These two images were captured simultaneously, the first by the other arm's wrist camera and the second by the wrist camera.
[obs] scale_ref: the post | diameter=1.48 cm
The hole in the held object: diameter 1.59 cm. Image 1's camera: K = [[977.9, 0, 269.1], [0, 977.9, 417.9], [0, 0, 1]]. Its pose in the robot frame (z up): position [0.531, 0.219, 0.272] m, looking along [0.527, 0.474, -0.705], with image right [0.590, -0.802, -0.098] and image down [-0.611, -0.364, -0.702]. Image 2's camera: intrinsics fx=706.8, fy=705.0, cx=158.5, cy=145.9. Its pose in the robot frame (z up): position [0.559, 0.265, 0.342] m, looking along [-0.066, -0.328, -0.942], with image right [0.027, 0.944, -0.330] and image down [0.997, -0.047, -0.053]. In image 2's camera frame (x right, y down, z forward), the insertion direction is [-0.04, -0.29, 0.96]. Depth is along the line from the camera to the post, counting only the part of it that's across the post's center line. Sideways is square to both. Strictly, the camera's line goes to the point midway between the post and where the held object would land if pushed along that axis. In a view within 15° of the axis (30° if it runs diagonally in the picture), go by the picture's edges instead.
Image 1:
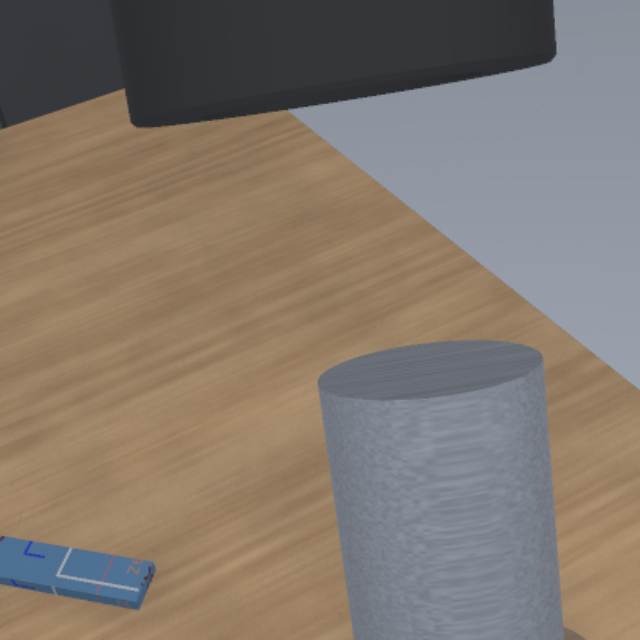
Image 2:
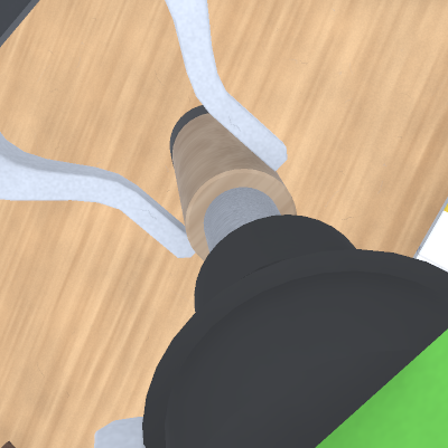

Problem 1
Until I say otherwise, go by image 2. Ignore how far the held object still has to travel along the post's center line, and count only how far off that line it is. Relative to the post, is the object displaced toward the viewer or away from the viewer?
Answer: Toward the viewer

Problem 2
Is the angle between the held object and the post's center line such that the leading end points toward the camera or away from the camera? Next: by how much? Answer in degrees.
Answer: 0 degrees
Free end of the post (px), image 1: [427, 367]
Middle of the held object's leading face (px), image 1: [339, 96]
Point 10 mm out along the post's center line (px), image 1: [411, 215]
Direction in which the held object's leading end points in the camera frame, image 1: [0.15, 0.95, 0.27]
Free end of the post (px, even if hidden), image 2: [263, 279]
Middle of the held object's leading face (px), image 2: [280, 294]
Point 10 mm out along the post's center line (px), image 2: [275, 310]
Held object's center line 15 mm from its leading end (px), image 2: [307, 358]
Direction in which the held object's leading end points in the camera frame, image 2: [-0.04, -0.29, 0.96]
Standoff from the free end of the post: 18 mm
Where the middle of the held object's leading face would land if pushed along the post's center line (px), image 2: [258, 240]
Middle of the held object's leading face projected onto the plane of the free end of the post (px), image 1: [376, 398]

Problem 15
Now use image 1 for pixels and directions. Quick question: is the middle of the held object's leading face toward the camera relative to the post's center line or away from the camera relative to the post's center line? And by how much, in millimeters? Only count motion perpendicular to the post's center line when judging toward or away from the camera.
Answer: 6 mm toward

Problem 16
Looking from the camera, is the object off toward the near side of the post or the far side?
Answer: Near side

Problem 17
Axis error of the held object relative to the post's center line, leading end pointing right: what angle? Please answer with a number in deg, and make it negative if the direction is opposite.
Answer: 0
